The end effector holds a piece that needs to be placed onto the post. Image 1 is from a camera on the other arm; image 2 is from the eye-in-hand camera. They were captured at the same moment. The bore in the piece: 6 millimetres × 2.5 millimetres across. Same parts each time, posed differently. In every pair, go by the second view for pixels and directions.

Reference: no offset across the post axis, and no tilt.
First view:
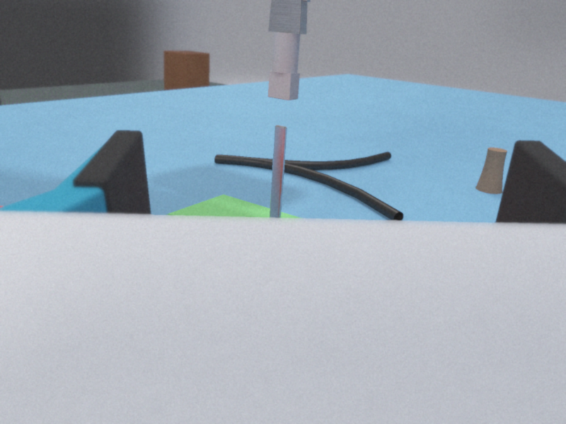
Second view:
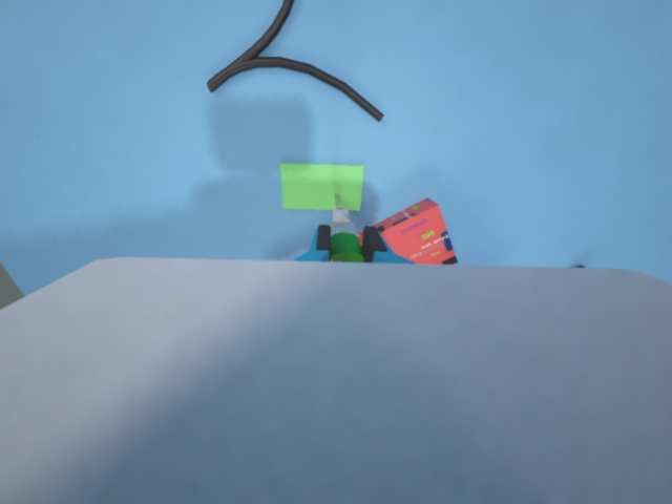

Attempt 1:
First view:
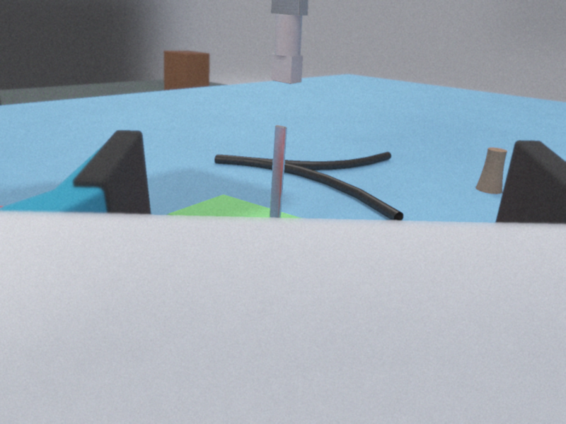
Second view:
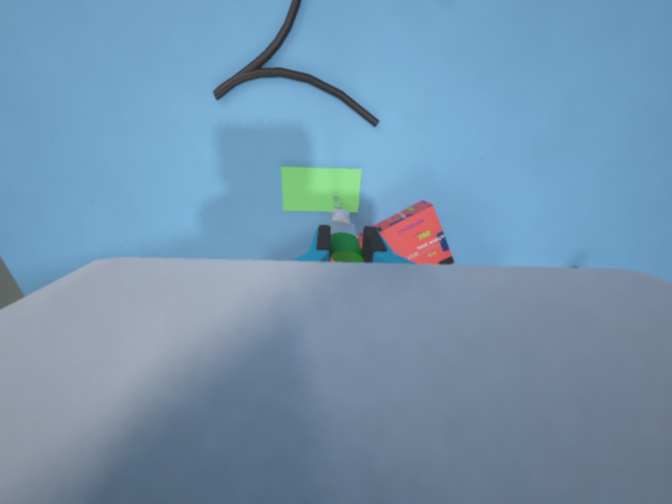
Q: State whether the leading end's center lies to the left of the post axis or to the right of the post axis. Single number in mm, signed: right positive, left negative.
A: 1.3
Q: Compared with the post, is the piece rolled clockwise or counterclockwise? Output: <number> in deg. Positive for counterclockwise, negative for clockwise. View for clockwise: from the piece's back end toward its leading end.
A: -9
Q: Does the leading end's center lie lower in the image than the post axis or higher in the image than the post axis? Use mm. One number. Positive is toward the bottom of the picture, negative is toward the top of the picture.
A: 0.2
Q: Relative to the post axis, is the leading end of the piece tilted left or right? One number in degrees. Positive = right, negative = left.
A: 0
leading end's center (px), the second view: [340, 214]

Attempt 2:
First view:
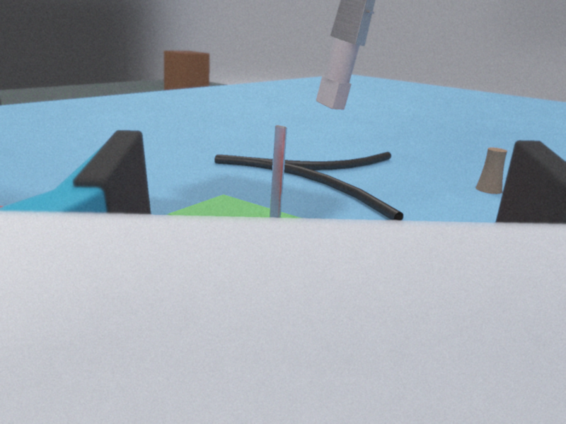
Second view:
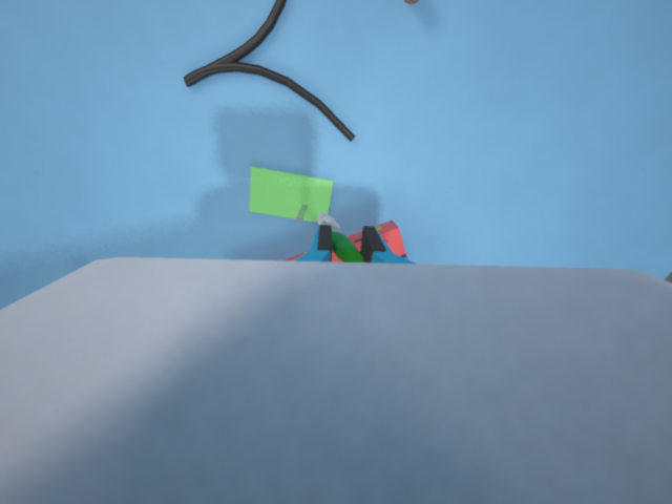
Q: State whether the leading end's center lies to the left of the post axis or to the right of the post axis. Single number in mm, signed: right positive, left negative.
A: 19.2
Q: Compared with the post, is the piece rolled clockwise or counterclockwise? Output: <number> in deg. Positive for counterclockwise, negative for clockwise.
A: -20
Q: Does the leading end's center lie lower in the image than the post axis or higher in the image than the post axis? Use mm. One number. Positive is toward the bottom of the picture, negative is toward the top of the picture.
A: -2.6
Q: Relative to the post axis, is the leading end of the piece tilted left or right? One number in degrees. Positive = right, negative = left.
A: -10
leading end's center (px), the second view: [325, 219]
